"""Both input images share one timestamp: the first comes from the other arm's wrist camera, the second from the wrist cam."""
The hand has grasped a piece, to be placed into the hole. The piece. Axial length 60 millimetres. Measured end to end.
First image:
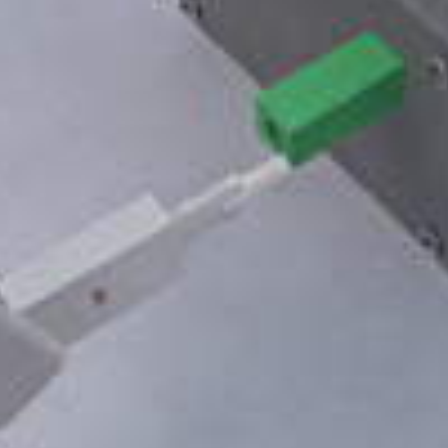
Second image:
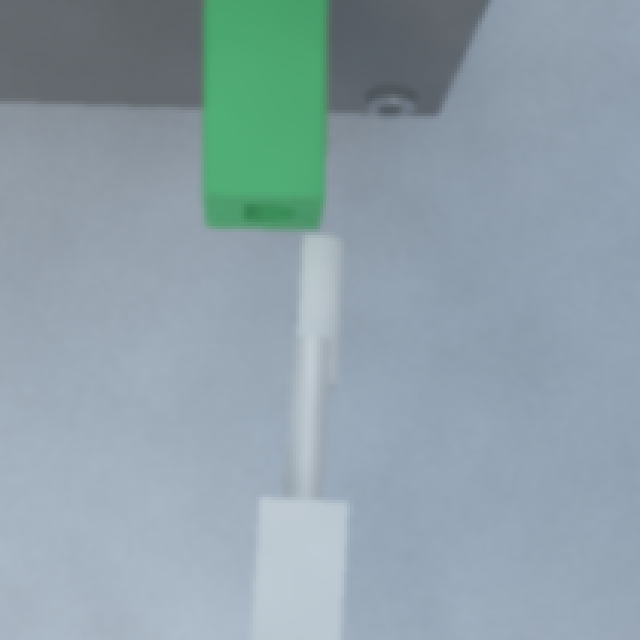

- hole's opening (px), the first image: (273, 133)
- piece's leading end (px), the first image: (285, 167)
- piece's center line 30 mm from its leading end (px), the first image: (88, 281)
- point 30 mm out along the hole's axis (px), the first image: (81, 248)
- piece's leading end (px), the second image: (318, 240)
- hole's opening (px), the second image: (263, 213)
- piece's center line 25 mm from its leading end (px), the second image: (297, 597)
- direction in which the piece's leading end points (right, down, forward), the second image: [0.06, -1.00, 0.01]
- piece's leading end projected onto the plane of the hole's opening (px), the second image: (318, 224)
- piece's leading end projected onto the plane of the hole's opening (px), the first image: (292, 162)

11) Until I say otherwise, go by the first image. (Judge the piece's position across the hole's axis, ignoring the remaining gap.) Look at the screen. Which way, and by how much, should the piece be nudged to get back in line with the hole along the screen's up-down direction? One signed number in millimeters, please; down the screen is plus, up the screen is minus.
-4.5 mm

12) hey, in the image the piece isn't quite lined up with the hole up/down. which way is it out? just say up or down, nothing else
down

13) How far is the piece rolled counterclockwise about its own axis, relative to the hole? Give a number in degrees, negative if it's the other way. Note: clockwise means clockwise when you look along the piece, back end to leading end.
2

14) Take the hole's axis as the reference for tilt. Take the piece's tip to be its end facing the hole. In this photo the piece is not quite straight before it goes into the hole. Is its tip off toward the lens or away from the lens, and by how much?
Toward the lens, 3°

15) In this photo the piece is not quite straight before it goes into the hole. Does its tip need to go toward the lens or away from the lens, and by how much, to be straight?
Away from the lens, 3°

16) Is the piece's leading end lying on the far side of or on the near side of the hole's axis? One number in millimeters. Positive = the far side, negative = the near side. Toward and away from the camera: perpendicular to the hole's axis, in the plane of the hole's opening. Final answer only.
-0.3

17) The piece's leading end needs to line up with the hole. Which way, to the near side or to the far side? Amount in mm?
far side, 0.3 mm
